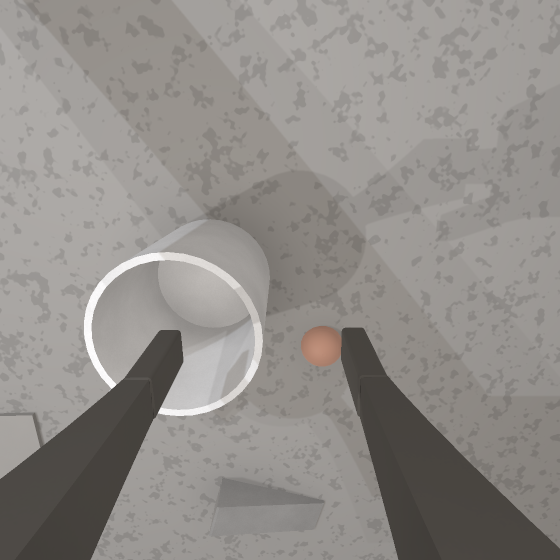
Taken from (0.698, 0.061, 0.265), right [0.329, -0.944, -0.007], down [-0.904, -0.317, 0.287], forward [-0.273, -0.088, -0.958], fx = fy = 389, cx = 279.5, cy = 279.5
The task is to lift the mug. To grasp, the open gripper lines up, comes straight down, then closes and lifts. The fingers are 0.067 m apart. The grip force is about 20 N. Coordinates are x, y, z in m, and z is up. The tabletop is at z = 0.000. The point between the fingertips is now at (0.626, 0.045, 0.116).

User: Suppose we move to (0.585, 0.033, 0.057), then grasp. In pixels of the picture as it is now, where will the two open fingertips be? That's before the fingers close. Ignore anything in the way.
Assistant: (209, 366) and (321, 365)

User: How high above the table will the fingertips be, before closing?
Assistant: 0.057 m

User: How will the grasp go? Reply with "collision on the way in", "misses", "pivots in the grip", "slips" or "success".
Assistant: collision on the way in

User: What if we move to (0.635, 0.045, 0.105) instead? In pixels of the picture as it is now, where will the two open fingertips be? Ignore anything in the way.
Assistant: (194, 316) and (345, 314)

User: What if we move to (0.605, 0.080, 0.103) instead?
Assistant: (104, 348) and (249, 346)

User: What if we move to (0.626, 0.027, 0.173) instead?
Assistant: (195, 456) and (430, 454)

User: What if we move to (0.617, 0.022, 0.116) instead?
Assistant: (227, 380) and (382, 378)
